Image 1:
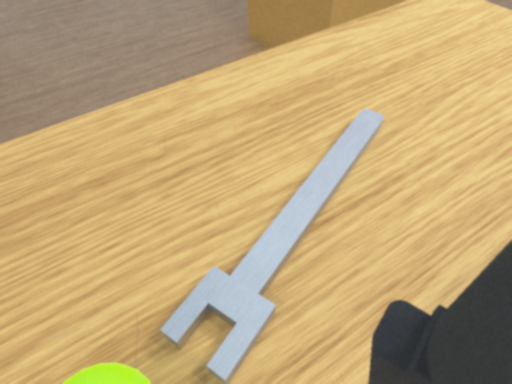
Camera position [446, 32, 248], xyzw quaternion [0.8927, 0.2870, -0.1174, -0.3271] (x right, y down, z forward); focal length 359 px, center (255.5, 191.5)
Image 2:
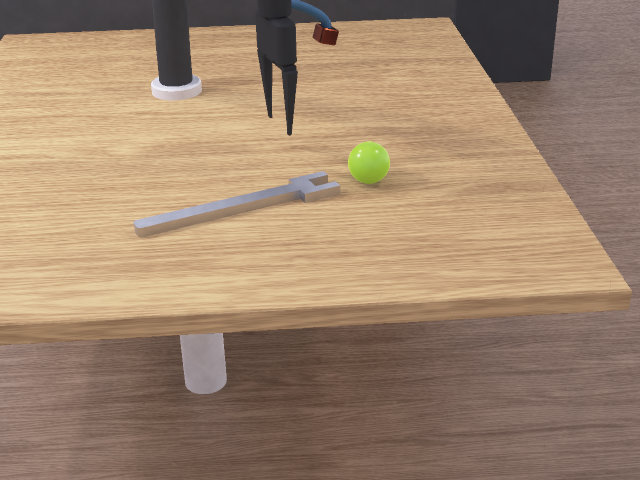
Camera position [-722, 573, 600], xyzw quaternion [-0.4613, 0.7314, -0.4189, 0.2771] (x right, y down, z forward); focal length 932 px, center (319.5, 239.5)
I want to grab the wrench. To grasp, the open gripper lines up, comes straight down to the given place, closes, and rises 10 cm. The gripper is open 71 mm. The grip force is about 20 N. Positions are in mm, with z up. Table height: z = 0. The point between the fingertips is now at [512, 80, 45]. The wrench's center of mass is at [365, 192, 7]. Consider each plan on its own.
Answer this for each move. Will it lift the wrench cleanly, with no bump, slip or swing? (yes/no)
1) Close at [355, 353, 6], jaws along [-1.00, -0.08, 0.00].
no
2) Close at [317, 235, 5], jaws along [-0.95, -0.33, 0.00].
no
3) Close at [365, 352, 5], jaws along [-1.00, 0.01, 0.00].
no
